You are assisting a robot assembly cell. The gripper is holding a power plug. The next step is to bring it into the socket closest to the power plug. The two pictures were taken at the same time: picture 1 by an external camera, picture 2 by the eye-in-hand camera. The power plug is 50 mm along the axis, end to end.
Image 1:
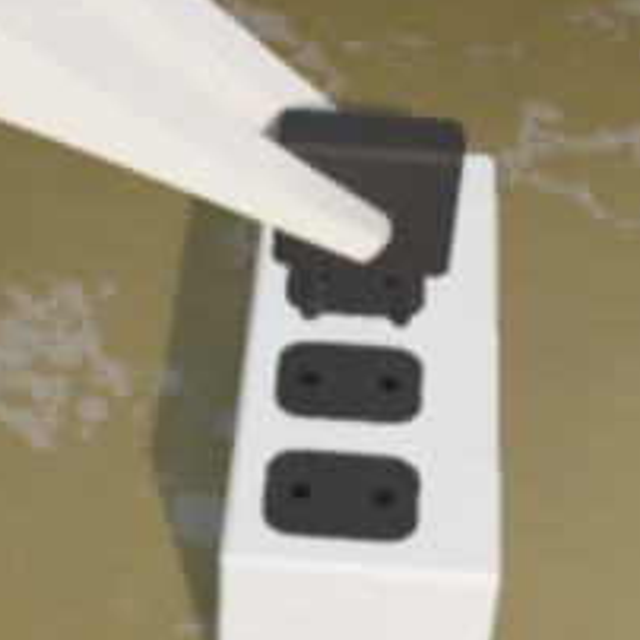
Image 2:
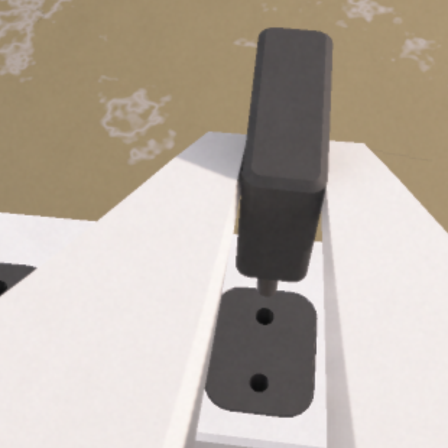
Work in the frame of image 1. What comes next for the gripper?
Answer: Tilt the power plug's top 2° further from the camera, pivoting on its leading end. Then slide it straight in.
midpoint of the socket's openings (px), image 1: [341, 494]
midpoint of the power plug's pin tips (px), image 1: [354, 319]
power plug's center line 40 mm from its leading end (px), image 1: [368, 169]
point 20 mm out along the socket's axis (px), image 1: [346, 430]
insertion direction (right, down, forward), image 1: [-0.03, 0.73, 0.68]
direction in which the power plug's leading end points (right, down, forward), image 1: [-0.04, 0.71, 0.71]
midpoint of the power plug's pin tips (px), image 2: [269, 249]
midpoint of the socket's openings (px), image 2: [262, 348]
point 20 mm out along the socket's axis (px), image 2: [264, 315]
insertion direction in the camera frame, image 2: [0.05, 0.61, 0.79]
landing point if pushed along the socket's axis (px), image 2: [263, 348]
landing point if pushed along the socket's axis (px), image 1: [341, 495]
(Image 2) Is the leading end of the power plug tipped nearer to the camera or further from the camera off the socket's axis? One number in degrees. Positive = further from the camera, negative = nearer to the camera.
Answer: -1
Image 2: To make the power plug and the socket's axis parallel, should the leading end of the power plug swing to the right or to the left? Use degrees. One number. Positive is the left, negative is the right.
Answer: -2
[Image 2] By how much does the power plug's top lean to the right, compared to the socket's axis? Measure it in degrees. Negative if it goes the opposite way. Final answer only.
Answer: 2
